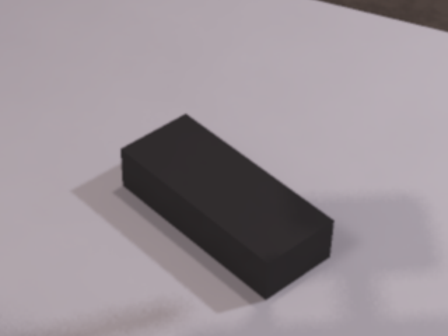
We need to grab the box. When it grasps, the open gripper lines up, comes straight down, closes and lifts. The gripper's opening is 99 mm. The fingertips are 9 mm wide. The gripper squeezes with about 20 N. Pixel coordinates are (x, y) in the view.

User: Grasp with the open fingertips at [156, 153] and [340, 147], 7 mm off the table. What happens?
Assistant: A finger hits the box on the way in.
